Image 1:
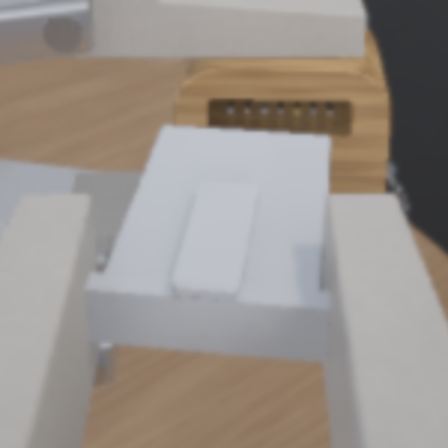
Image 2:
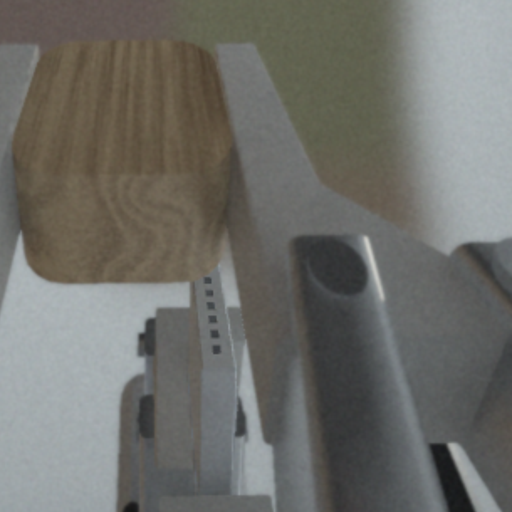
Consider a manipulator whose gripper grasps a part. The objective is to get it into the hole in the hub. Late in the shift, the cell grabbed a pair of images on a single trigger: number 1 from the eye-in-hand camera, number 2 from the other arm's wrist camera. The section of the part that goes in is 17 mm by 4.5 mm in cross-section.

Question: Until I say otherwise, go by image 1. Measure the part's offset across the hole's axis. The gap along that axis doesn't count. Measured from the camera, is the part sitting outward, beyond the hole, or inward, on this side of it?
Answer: Inward
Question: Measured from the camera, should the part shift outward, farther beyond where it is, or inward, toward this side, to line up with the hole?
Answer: Outward
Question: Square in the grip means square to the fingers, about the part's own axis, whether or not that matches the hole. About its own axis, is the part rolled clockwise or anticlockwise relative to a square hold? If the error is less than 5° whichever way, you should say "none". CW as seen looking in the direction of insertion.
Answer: none
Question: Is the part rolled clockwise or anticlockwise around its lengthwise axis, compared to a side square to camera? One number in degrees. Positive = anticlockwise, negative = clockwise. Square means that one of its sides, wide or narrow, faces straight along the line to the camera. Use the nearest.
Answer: 11
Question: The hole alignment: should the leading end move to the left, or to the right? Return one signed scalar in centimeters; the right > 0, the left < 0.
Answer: 0.37
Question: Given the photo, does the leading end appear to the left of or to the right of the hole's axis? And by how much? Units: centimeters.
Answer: 0.37 cm left
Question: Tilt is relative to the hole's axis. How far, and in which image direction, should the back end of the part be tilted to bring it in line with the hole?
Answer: 5° to the right
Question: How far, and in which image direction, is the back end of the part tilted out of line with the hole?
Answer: 5° to the left
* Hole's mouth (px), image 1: (280, 117)
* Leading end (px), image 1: (245, 148)
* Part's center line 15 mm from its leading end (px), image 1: (225, 239)
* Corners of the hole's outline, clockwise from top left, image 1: (207, 98), (354, 100), (352, 136), (207, 134)
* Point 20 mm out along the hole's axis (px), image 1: (281, 218)
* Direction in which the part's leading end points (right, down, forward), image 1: [0.11, -0.37, 0.92]
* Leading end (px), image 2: (210, 305)
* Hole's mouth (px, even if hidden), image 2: (169, 194)
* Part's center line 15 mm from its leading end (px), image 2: (208, 385)
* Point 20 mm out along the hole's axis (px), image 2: (167, 297)
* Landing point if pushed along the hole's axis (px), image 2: (216, 216)
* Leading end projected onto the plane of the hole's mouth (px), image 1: (249, 73)
